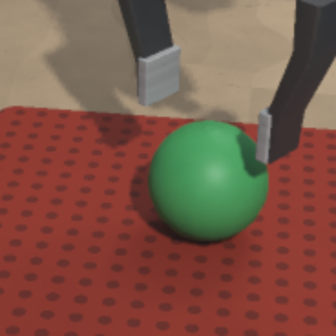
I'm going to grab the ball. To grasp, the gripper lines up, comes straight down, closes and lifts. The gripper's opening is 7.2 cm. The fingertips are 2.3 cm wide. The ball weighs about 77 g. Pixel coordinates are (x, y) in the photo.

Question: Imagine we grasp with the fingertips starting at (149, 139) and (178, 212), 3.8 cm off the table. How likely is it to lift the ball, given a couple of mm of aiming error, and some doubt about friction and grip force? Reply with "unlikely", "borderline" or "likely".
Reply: borderline
